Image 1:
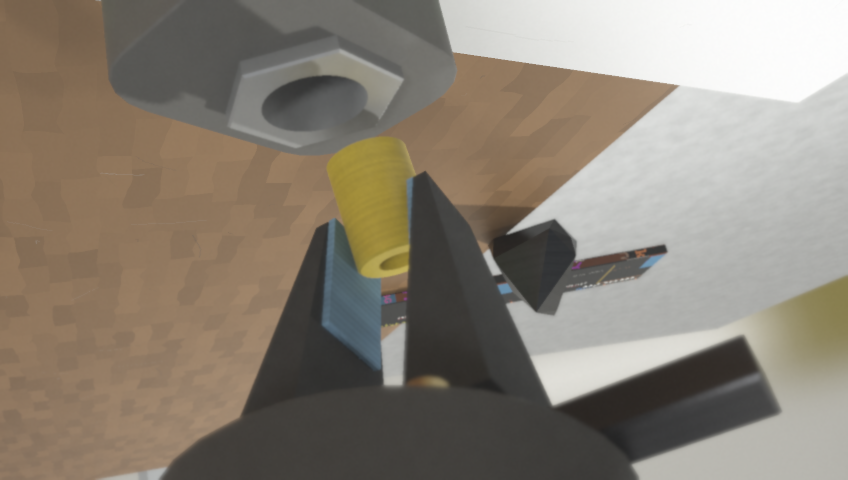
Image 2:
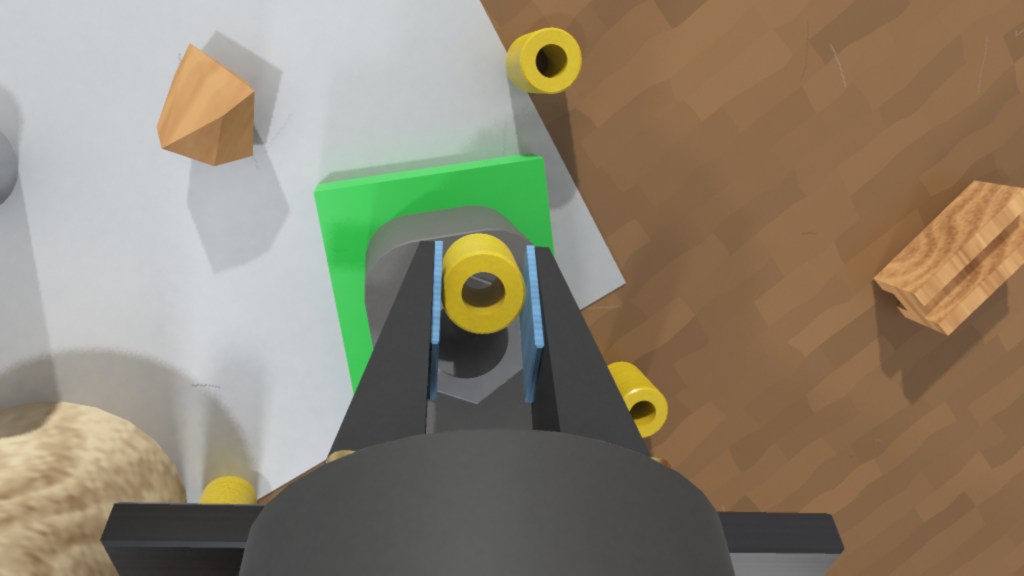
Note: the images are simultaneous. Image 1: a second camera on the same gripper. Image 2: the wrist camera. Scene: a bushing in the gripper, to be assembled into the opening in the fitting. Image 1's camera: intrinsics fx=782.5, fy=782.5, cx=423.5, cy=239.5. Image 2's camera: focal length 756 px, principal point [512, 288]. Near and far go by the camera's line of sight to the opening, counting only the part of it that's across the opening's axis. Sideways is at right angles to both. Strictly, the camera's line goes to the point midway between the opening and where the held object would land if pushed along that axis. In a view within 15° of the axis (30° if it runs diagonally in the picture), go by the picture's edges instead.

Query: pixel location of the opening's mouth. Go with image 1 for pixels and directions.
[315, 105]
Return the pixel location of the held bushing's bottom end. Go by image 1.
[366, 158]
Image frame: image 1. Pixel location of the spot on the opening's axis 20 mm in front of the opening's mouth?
[336, 215]
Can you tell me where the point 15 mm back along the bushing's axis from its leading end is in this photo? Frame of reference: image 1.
[390, 232]
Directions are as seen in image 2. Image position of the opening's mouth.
[467, 339]
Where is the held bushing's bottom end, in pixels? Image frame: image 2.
[478, 270]
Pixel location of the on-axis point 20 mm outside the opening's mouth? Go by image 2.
[480, 373]
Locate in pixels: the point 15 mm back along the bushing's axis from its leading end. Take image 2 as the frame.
[482, 286]
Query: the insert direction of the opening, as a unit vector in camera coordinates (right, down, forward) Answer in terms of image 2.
[-0.18, -0.26, 0.95]
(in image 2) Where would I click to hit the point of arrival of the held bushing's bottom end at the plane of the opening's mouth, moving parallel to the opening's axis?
[475, 265]
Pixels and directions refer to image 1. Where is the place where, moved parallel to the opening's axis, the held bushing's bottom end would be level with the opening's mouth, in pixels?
[362, 137]
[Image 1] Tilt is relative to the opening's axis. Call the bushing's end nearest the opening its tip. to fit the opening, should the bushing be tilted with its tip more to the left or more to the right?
right
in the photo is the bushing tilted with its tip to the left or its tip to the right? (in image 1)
left
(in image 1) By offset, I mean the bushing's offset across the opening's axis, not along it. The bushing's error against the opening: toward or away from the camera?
Away
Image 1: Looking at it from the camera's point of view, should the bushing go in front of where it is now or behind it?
front
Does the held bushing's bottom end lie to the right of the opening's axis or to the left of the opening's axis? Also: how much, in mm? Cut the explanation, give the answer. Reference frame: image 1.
6.8 mm right
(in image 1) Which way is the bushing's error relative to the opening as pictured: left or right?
Right
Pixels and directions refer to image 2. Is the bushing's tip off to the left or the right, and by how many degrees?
The right, 4°
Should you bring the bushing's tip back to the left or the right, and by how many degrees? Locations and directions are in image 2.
The left, 4°
